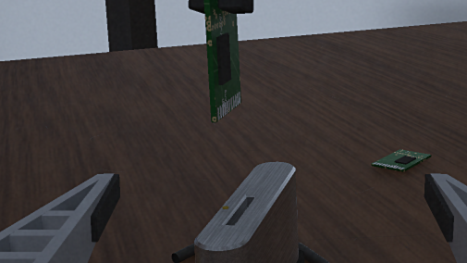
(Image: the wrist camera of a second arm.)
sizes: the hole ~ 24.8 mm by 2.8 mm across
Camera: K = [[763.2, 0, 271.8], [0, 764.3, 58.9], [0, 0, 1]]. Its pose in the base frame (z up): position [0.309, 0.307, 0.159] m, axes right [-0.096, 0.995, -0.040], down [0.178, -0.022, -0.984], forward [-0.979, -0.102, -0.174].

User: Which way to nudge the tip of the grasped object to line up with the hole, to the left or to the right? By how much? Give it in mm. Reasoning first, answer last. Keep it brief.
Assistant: Tip at (227, 112), hole at (240, 209)
Gap along the axis ≈ 33.3 mm
Pushed straight in, it lands at (232, 219)
Its miss has a component of 8.2 px to the left
Scale that way ≈ 3.24 px/mm
Offset = 8.2 / 3.24 = 2.5 mm
So: 2.5 mm right
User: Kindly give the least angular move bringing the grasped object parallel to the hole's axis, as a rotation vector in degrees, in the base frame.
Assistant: [0, 0, 0]
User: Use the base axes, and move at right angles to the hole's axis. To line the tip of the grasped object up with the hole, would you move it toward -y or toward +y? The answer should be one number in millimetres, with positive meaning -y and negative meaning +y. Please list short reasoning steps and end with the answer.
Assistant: Move to the right ≈ 2.5 mm, along [-0.16, 0.99, 0.00]
Move further from the camera ≈ 8.1 mm, along [-0.99, -0.16, 0.00]
y: 2.5 × 0.99 + 8.1 × -0.16 = 1.2 mm
So: -1.2
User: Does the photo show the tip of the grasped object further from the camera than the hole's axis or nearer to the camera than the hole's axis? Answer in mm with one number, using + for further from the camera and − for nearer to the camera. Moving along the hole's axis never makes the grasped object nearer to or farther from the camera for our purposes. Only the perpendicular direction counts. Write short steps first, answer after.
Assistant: Tip at (227, 112), hole at (240, 209)
Gap along the axis ≈ 33.3 mm
Pushed straight in, it lands at (232, 219)
Its miss has a component of 9.7 px nearer to the camera
Scale that way ≈ 1.2 px/mm
Offset = 9.7 / 1.2 = 8.1 mm
So: -8.1
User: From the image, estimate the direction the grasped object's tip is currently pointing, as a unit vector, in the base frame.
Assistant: [0.00, 0.00, -1.00]
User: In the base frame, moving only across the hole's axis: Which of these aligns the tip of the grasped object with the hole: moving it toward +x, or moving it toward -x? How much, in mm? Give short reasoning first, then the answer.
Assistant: Move to the right ≈ 2.5 mm, along [-0.16, 0.99, 0.00]
Move further from the camera ≈ 8.1 mm, along [-0.99, -0.16, 0.00]
x: 2.5 × -0.16 + 8.1 × -0.99 = -8.4 mm
So: 8.4 mm -x
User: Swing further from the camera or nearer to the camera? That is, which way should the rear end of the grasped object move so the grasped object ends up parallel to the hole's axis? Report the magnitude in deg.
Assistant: 0°
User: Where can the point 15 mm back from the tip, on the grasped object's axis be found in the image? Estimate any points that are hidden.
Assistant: (224, 62)
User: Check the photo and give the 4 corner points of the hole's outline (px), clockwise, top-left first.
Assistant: (246, 195), (254, 195), (233, 224), (224, 224)
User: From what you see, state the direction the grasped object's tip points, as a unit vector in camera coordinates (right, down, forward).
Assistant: [0.04, 0.98, 0.17]
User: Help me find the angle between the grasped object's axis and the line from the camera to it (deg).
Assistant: 76
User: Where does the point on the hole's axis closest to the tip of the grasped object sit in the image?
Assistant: (235, 105)
